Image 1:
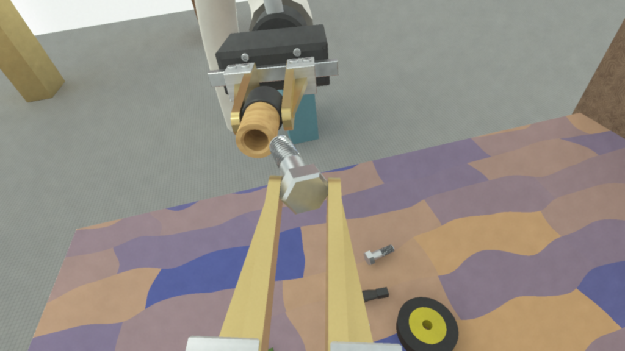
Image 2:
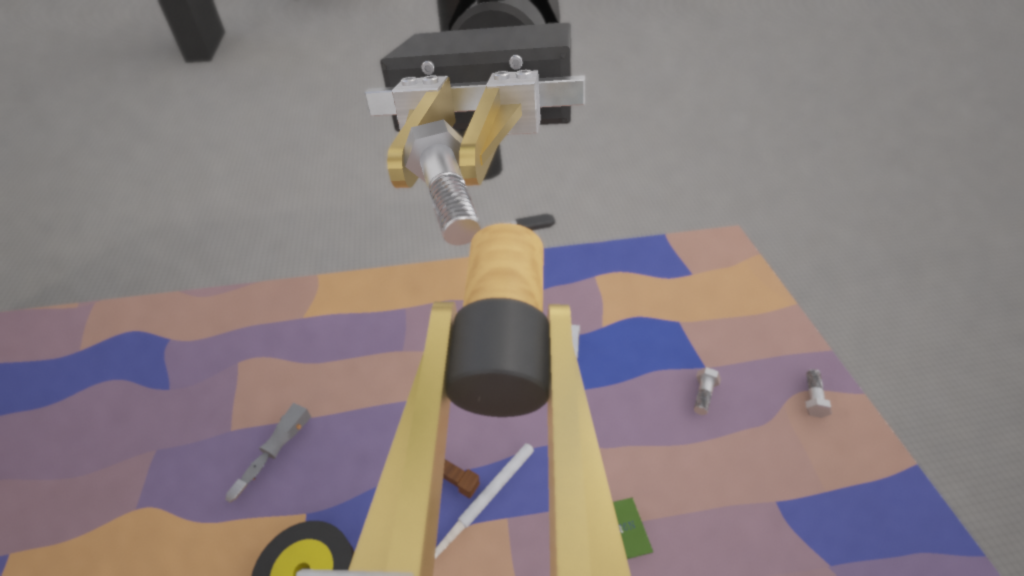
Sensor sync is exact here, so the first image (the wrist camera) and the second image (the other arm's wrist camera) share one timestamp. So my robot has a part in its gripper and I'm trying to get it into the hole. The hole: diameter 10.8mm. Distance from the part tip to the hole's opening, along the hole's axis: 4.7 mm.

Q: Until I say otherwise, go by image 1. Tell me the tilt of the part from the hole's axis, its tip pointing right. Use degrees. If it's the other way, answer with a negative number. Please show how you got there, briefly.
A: Tip at [280, 145]
30 mm back along its center line: [302, 185]
If it were straight, that would be at [273, 191]
The difference has a component of 27.3 px right
At about 2.88 px/mm, that's 27.3 / 2.88 = 9.5 mm
Its rear end leans asin(9.5 / 30) = 18° that way, so its tip points left
=> -18
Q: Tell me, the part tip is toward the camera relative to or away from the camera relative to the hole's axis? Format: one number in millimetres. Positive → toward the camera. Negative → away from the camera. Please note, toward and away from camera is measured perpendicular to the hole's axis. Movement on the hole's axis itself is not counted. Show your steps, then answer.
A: Image 1: tip at [280, 145], hole at [255, 141]
Image 2: tip at [462, 232], hole at [506, 249]
Let g be the gap along the axis, d the offset away from image 1's camera, and s the offset to the right in image 1
s ≈ 10.4 mm
In image 1 it looks -1.4 mm out along the axis: 0.54 g + 0.84 d - 0.06 s = -1.4
In image 2 it looks 3.3 mm out along the axis: 0.75 g - 0.61 d - 0.26 s = 3.3
Solving: g = 4.8 mm, d = -4.0 mm
=> 4.0
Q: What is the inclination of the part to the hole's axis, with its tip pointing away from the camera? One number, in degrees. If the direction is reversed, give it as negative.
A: 7
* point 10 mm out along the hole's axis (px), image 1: [252, 154]
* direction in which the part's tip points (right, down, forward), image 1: [-0.34, -0.55, 0.77]
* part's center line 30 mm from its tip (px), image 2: [436, 156]
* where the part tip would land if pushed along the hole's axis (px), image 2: [460, 246]
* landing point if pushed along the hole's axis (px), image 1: [281, 139]
